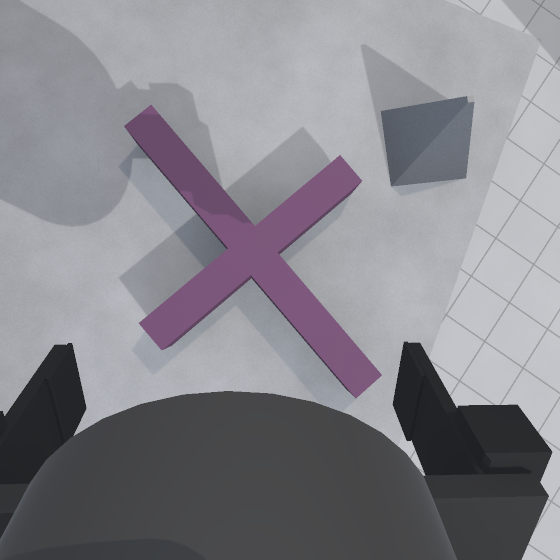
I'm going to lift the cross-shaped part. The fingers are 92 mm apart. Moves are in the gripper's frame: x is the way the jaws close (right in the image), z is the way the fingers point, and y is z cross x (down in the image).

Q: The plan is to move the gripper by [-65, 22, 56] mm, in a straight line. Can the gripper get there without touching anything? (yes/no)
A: yes
